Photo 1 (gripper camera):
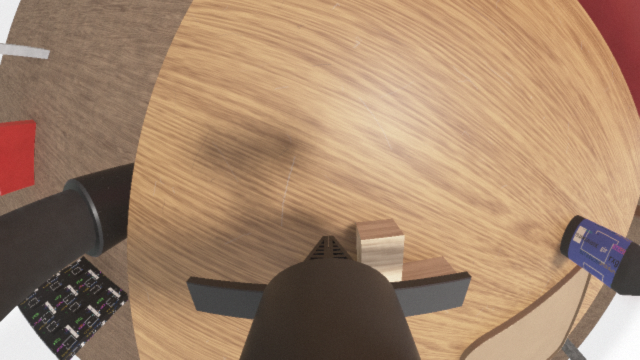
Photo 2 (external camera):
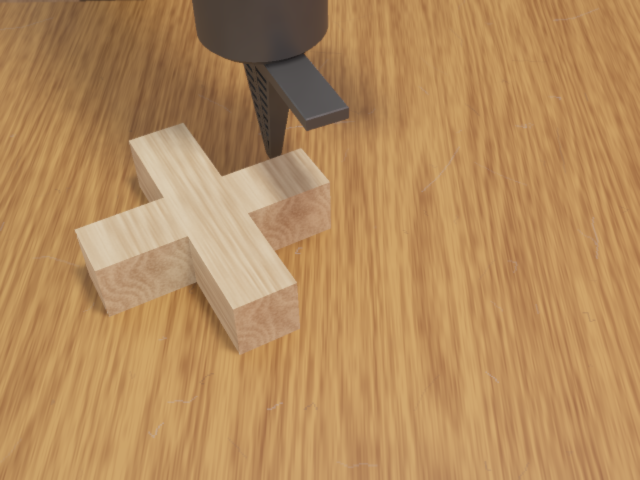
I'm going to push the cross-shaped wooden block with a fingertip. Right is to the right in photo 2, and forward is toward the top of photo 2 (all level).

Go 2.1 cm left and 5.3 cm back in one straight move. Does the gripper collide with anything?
Yes
